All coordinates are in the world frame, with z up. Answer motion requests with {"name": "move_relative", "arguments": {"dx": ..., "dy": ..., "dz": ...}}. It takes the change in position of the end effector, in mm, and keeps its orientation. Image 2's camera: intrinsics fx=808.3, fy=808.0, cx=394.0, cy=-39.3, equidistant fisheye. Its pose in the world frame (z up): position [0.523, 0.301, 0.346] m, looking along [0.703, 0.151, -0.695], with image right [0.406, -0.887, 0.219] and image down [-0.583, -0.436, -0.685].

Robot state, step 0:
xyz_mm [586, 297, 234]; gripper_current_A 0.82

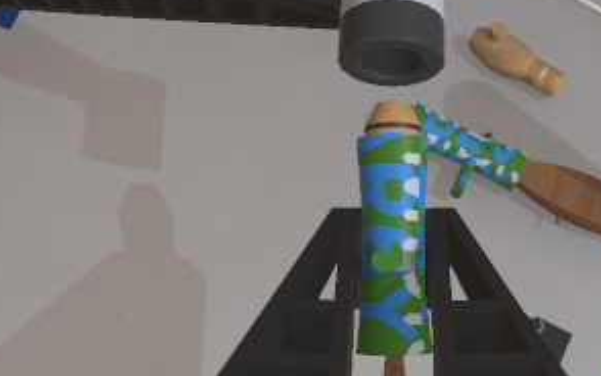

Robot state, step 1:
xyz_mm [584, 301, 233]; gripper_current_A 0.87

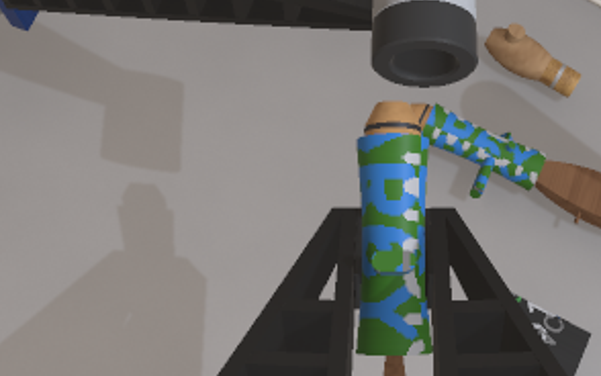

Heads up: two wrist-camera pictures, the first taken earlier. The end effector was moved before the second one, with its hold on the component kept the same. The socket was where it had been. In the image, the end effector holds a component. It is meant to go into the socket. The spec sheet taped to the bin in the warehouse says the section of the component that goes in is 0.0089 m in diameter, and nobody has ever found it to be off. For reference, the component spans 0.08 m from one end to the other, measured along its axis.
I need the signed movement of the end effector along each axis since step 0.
[-2, 4, -1]
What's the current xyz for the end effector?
[584, 301, 233]
